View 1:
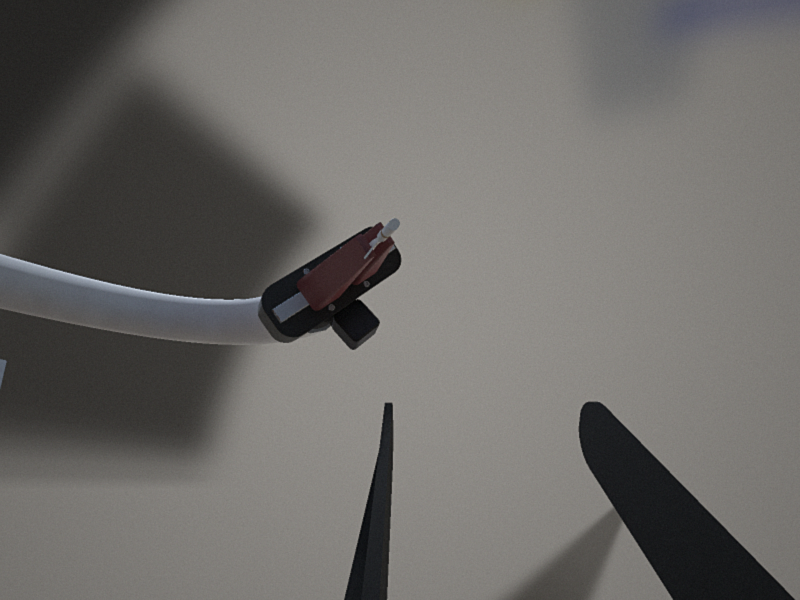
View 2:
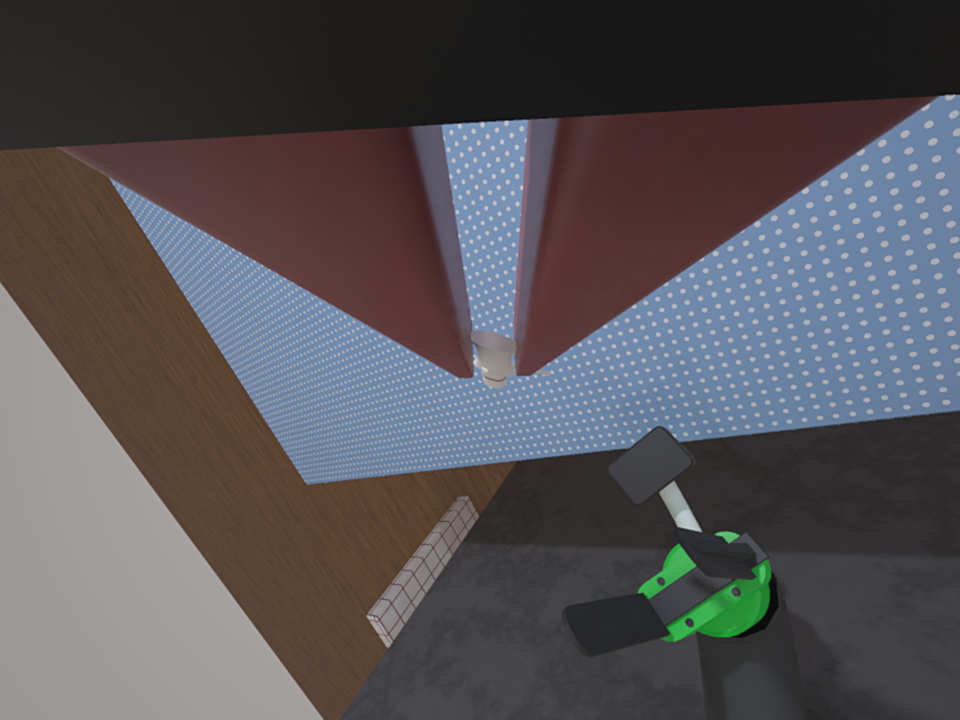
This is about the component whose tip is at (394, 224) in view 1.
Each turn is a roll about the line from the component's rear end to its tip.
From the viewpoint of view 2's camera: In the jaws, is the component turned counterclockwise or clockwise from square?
clockwise

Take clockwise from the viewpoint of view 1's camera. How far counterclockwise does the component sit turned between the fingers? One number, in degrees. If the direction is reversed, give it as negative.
18

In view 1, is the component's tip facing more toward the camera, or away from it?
toward

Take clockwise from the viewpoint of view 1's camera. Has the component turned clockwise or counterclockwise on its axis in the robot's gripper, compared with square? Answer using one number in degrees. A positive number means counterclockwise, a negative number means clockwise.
18

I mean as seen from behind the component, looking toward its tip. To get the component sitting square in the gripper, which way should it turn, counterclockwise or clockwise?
counterclockwise
